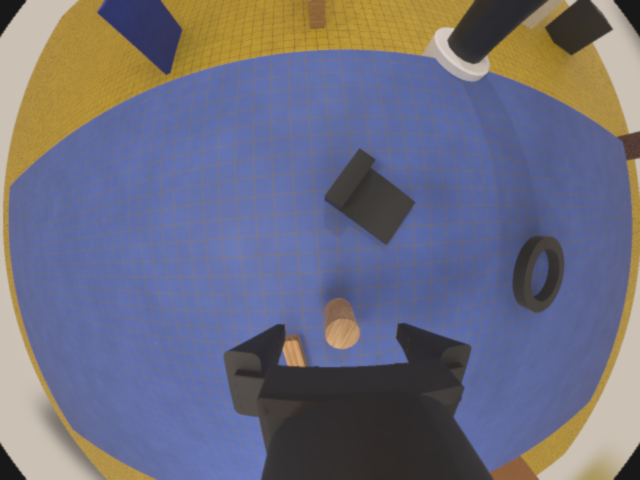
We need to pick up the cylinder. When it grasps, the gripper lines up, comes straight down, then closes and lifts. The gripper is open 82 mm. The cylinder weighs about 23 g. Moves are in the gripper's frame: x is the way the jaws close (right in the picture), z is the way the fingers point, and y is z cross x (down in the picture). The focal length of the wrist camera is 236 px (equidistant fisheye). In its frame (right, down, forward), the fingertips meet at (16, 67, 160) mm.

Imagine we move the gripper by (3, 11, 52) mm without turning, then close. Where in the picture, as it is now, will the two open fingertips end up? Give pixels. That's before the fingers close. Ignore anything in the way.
(296, 318) and (382, 318)

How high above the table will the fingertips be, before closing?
31 mm

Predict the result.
It's held firmly, and lifts cleanly.
